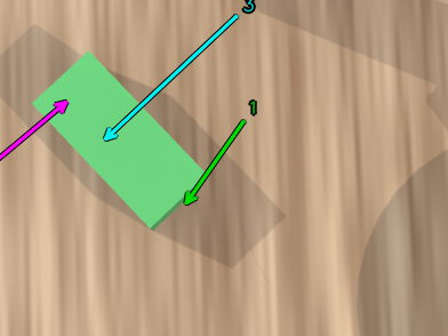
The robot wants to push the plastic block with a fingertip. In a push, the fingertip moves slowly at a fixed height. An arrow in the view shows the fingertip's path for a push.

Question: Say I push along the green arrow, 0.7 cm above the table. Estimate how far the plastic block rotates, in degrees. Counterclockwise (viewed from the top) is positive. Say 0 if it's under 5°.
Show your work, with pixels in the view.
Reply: The push goes from [243, 121] to [186, 202].
In the view, it goes mostly down.
The center of mass is at [121, 142].
The push's line passes right of the center of mass.
Pushing down, right of the center of mass, turns it clockwise.
Answer: -29
